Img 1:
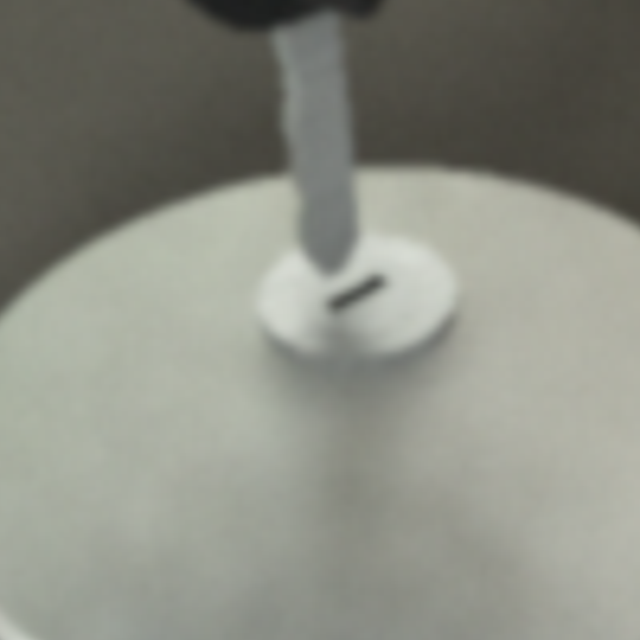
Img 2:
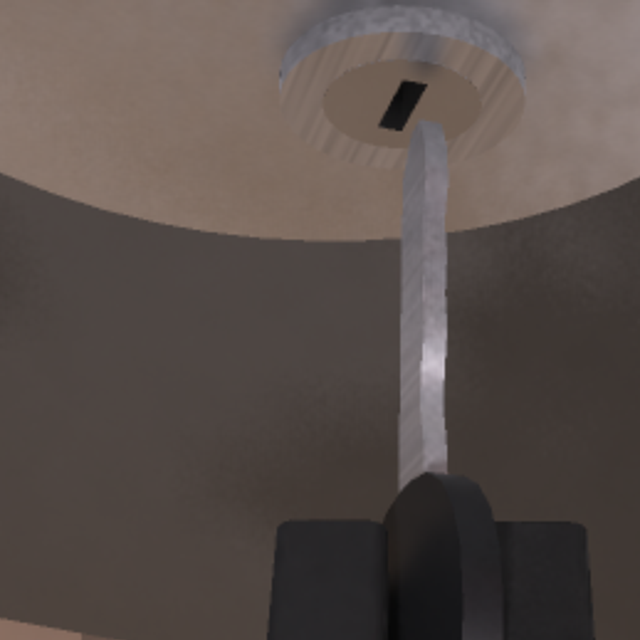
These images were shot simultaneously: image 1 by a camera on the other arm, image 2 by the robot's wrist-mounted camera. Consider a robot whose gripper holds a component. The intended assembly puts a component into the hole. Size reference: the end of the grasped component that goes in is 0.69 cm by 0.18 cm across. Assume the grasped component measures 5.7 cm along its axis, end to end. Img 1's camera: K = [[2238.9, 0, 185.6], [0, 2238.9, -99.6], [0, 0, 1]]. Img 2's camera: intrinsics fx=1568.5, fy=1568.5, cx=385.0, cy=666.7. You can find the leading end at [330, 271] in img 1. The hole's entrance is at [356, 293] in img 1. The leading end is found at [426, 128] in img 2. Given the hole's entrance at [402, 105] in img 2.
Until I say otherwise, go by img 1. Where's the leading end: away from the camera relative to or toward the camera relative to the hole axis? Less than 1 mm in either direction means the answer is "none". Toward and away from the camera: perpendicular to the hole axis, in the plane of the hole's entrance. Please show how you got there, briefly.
Img 1: leading end at [330, 271], hole at [356, 293]
Img 2: leading end at [426, 128], hole at [402, 105]
Let g be the gap along the axis, d the offset away from img 1's camera, and s the offset to the right in img 1
s ≈ -2.5 mm
In img 1 it looks 2.4 mm out along the axis: 0.8 g + 0.6 d = 2.4
In img 2 it looks 2.0 mm across the axis (right is positive): 0.65 d - 0.76 s = 2.0
Solving: g = 2.9 mm, d = 0.2 mm
Final answer: none
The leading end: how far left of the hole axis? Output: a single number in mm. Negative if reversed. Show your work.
Leading end at [330, 271], hole at [356, 293]
Gap along the axis ≈ 2.9 mm
Pushed straight in, it lands at [332, 294]
Its miss has a component of 24.4 px left
Scale that way ≈ 9.93 px/mm
Offset = 24.4 / 9.93 = 2.5 mm
Final answer: 2.5
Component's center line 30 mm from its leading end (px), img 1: [302, 14]
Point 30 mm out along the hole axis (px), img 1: [331, 38]
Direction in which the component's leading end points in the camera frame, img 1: [0.12, 0.88, 0.45]
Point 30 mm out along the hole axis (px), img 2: [397, 456]
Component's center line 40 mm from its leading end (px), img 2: [422, 614]
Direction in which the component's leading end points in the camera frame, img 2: [0.01, -0.98, 0.21]
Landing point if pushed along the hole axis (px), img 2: [426, 95]
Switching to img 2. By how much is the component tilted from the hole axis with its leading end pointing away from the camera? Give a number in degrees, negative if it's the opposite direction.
0
